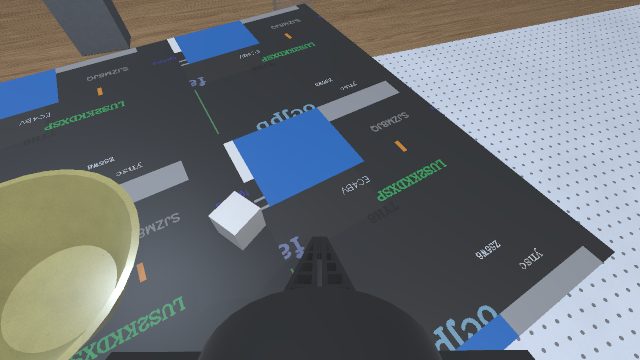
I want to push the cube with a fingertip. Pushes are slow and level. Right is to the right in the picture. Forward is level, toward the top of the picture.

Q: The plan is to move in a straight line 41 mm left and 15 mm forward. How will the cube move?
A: It slides, and turns counterclockwise by about 20° (seen from above).

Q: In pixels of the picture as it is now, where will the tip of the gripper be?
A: (251, 217)

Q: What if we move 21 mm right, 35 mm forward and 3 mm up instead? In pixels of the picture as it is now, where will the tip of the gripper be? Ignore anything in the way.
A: (353, 186)
